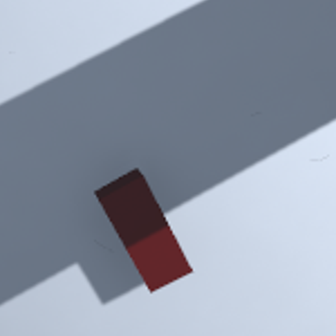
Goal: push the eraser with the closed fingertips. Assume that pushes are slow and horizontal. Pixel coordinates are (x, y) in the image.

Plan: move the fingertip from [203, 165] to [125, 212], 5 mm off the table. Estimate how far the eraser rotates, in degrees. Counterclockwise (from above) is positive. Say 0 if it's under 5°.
34

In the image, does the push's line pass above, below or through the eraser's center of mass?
Above it

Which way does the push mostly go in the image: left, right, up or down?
left
